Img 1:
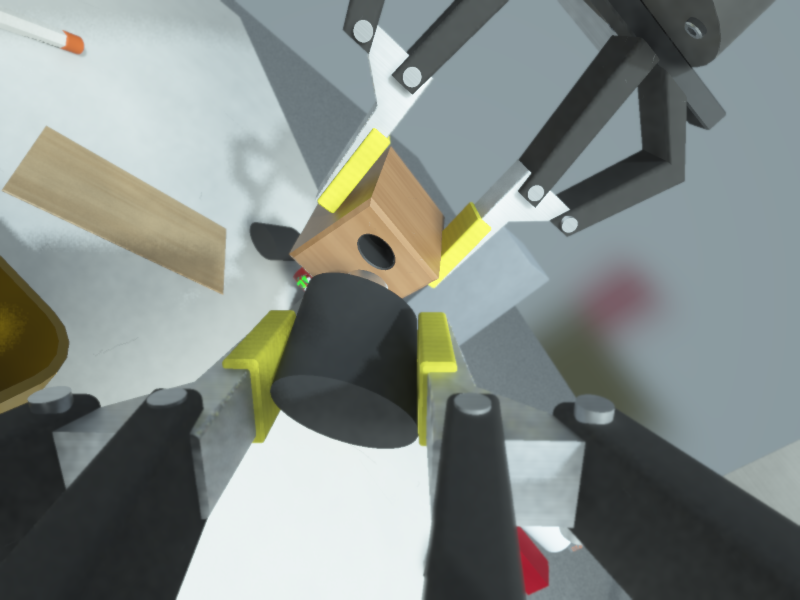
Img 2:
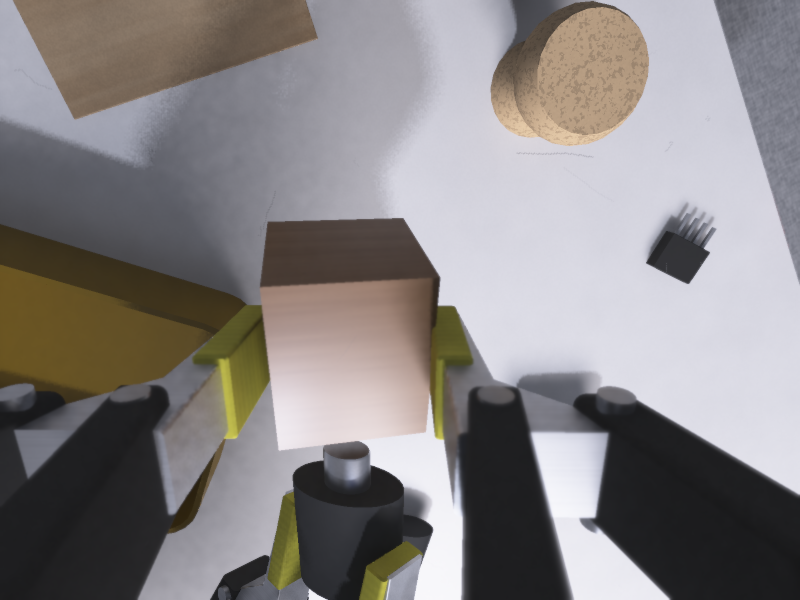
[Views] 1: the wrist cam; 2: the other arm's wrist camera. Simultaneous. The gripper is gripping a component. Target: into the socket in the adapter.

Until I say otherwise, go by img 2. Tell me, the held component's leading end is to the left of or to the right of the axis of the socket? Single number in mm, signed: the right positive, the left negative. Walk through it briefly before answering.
Tip at (346, 448), socket at (340, 417)
Gap along the axis ≈ 11.8 mm
Pushed straight in, it lands at (345, 411)
Its miss has a component of 5.2 px to the right
Scale that way ≈ 4.48 px/mm
Offset = 5.2 / 4.48 = 1.2 mm
Answer: 1.2

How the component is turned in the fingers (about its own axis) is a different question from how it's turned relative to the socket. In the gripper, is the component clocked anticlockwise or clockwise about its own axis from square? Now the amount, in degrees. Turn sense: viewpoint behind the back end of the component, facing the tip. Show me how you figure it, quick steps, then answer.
Across its tip, its midline runs from (324, 445) to (368, 452)
Square in the fingers, that would run from (331, 438) to (362, 459)
So it's rolled about 28° clockwise
Answer: Clockwise, 28 deg

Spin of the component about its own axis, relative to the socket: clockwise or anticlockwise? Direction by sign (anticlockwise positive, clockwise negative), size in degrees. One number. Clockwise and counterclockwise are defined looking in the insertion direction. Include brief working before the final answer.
Across its tip, its midline runs from (324, 445) to (368, 452)
Matched to the socket, that would run from (323, 451) to (369, 445)
So it's rolled about 24° anticlockwise
Answer: 24

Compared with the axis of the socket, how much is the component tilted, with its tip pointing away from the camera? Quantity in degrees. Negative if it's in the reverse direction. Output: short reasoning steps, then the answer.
Tip at (346, 448)
30 mm back along its center line: (349, 540)
If it were straight, that would be at (348, 528)
The difference has a component of 12.5 px nearer to the camera
At about 3.45 px/mm, that's 12.5 / 3.45 = 3.6 mm
Its back end leans asin(3.6 / 30) = 7° that way, so its tip points further from the camera
Answer: 7

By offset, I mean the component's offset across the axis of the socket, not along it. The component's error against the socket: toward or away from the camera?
Away

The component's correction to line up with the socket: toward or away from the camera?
Toward
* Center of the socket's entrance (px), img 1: (376, 252)
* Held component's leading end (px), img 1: (367, 283)
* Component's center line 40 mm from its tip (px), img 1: (349, 396)
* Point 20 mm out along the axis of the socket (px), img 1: (363, 296)
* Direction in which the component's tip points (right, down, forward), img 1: [0.03, -0.56, 0.83]
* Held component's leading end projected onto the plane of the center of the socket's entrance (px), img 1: (374, 258)

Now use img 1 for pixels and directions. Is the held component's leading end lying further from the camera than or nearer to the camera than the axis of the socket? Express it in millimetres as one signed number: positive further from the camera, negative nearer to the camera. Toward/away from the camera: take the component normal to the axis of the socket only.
2.2

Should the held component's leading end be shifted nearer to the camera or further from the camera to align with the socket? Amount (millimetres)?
Nearer, 2.2 mm

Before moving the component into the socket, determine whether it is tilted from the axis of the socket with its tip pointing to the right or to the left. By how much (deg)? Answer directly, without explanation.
Left, 4 deg

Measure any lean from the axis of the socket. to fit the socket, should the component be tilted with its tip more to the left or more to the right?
right

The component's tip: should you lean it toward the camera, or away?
toward

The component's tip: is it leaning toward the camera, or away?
away
